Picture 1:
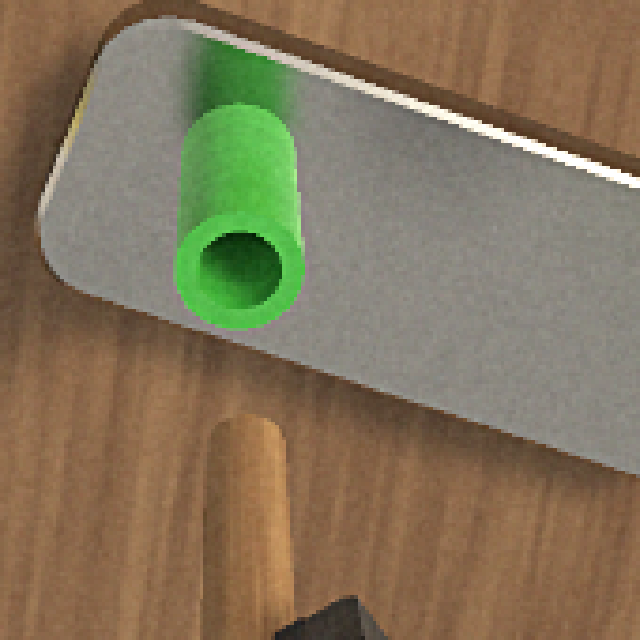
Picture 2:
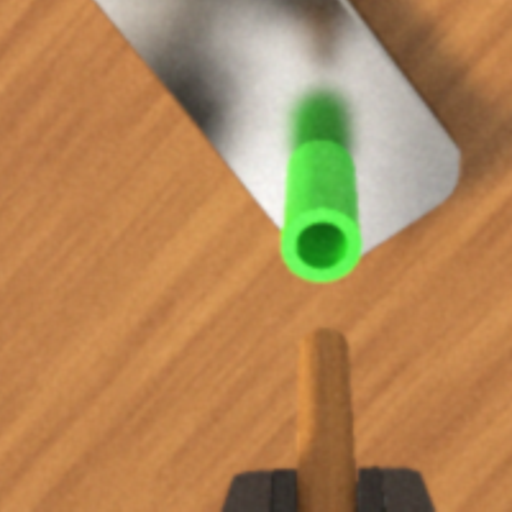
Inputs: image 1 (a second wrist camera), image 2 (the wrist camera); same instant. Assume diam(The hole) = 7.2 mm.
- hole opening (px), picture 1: (239, 270)
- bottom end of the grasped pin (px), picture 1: (246, 450)
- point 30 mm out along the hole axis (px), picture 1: (242, 510)
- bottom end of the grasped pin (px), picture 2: (324, 349)
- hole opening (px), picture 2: (321, 245)
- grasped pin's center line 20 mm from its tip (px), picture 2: (326, 484)
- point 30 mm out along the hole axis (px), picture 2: (324, 398)
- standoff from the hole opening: 22.8 mm
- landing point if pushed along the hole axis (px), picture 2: (322, 241)
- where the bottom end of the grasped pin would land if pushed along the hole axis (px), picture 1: (243, 277)
